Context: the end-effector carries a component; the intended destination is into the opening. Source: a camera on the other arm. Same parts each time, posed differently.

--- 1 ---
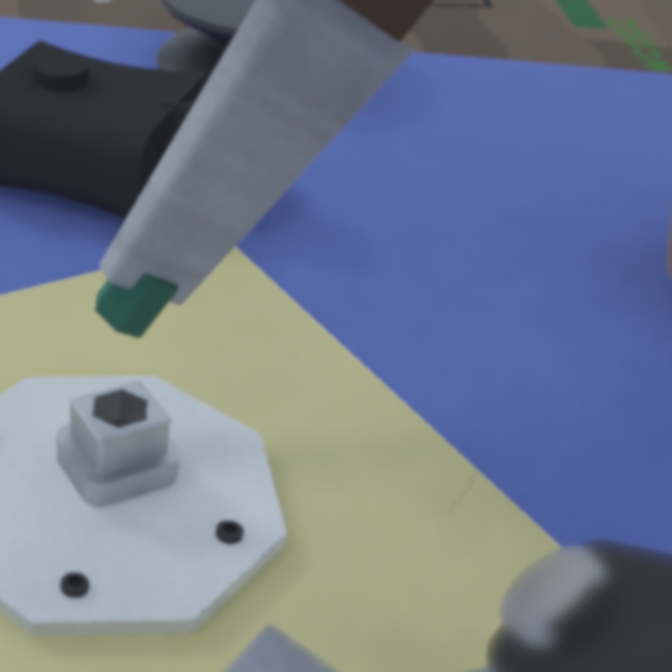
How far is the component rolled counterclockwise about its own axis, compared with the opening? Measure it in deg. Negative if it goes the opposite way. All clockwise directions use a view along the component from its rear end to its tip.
-1.8

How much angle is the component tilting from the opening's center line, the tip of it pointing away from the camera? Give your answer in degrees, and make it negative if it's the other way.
-7.6

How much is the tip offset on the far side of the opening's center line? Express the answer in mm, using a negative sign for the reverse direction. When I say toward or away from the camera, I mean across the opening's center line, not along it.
2

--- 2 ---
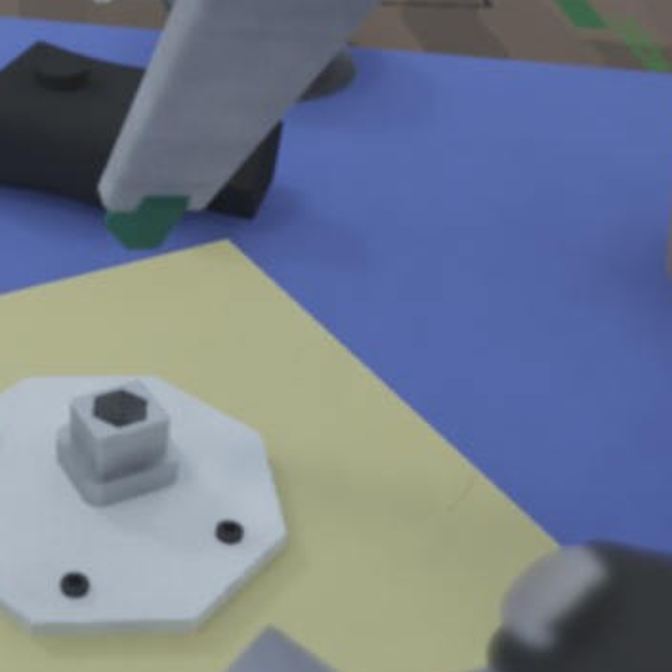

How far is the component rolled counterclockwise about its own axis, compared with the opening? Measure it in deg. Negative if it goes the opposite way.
-5.2

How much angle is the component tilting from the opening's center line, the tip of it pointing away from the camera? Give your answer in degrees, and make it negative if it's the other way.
20.8

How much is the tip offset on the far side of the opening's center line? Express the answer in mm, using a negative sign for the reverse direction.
2

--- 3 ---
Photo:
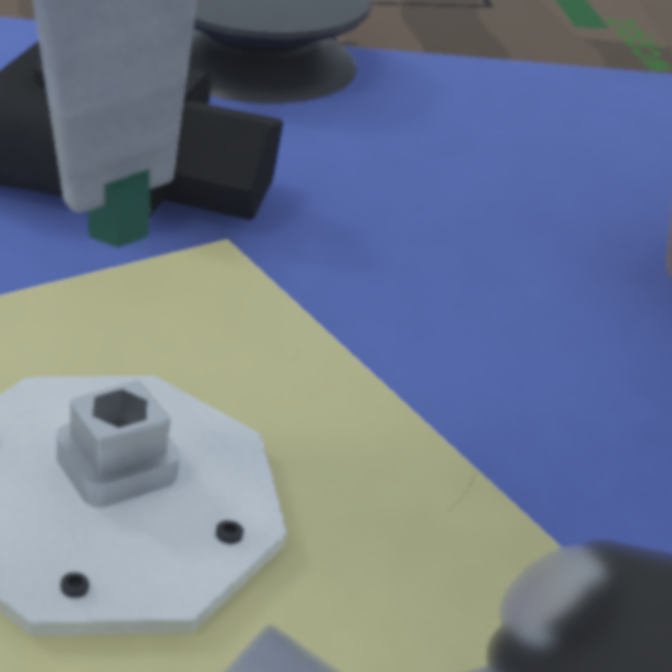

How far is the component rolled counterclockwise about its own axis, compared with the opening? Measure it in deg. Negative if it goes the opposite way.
1.3

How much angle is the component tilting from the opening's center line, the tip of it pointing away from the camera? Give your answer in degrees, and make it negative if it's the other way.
7.0

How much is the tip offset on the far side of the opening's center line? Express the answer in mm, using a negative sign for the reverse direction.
4

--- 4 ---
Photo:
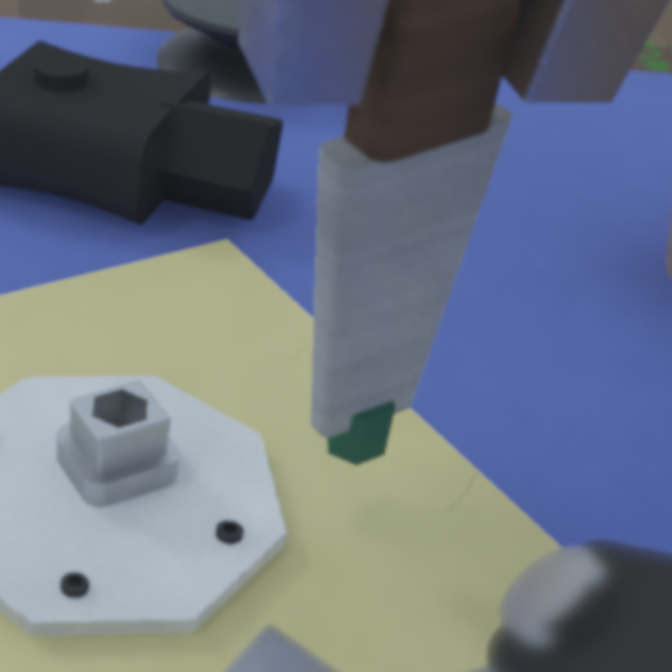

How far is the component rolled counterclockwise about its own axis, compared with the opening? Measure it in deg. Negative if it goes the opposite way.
-2.6

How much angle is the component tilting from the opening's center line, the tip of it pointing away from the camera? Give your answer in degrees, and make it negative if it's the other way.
4.2

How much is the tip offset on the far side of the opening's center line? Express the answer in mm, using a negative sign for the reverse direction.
0

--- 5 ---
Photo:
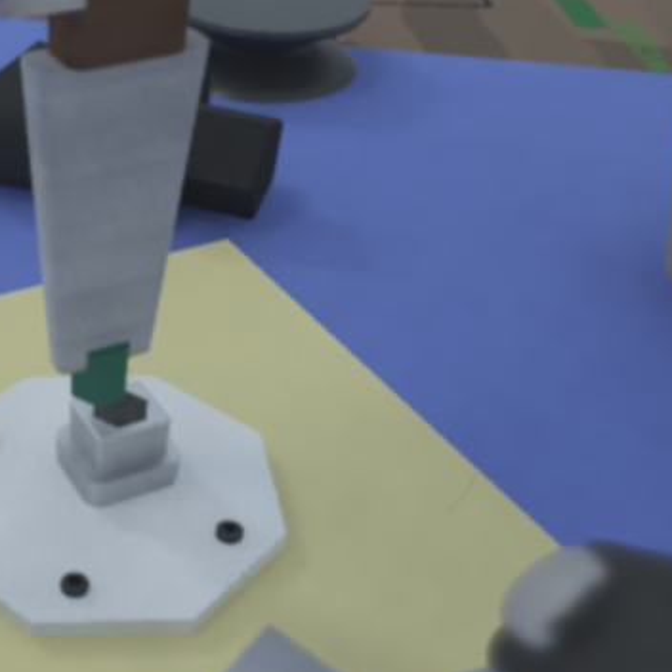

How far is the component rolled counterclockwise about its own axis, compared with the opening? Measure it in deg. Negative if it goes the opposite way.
-0.1

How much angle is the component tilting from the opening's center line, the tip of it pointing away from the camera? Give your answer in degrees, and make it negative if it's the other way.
0.0

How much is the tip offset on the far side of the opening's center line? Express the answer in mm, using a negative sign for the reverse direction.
-2

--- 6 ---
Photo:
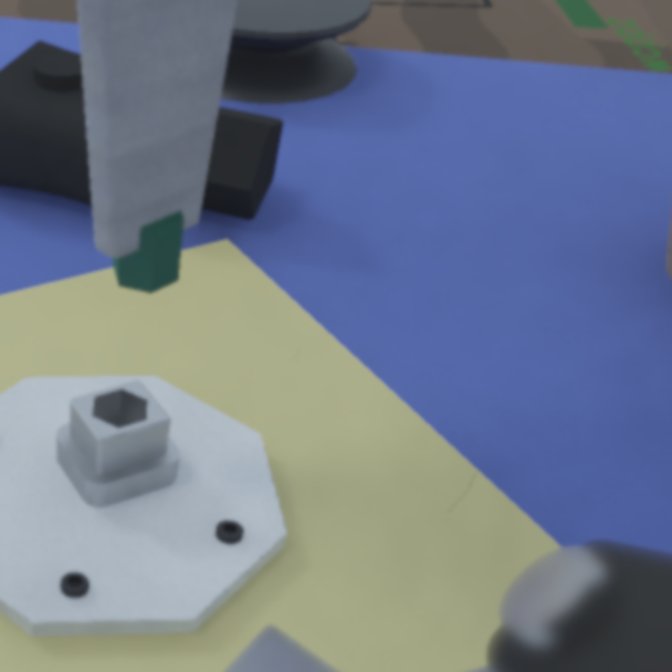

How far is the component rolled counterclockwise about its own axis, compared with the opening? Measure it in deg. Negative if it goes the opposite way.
12.1

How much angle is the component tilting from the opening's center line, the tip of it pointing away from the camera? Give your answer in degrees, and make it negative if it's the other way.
0.6

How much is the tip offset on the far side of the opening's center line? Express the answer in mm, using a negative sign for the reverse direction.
-3

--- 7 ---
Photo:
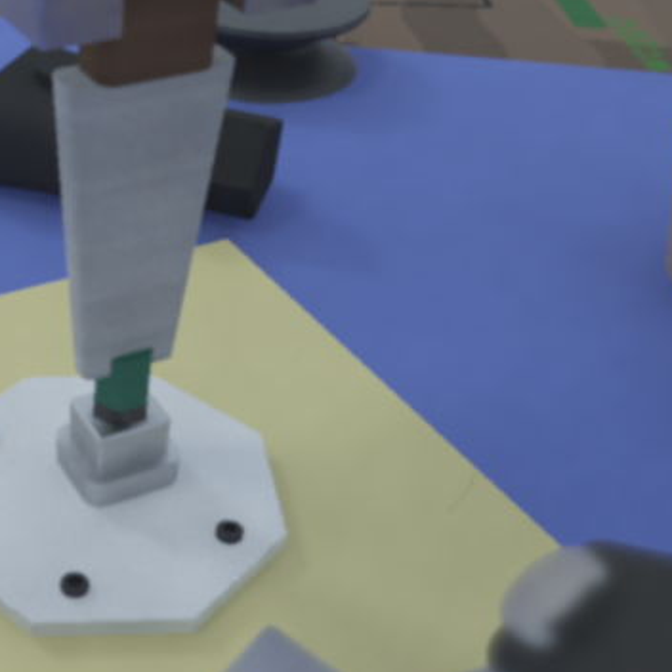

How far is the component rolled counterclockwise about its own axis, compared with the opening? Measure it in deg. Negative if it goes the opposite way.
0.0

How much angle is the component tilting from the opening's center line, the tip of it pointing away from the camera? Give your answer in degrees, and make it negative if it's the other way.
0.0

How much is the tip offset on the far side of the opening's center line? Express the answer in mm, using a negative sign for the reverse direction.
0

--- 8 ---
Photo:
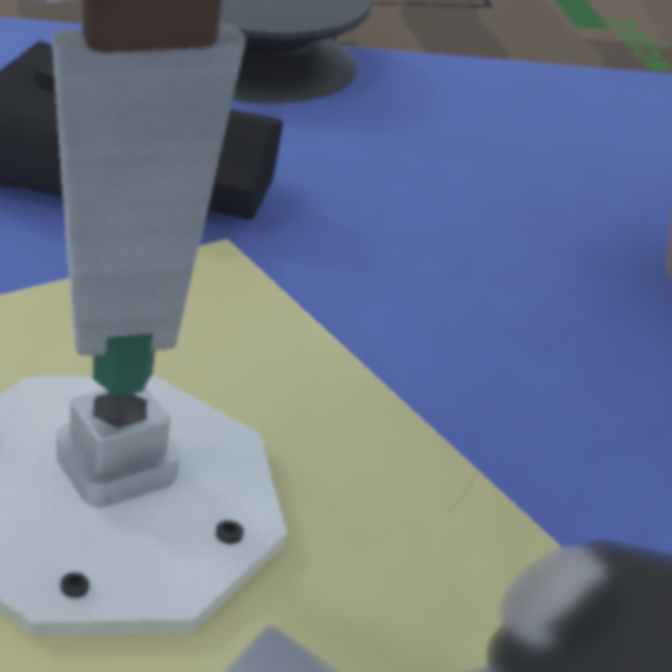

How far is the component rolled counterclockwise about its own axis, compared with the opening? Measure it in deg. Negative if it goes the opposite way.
-15.7

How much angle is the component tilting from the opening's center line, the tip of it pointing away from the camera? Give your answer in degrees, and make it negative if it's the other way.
-0.6

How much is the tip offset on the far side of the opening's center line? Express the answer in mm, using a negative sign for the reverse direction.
0
